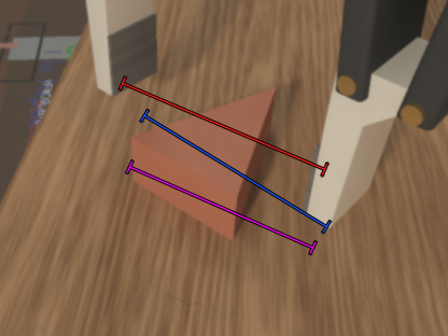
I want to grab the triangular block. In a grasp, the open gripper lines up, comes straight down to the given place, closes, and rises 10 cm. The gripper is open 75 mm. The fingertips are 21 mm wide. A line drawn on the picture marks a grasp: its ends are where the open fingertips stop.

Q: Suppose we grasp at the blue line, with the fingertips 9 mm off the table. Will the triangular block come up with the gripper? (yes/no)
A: yes
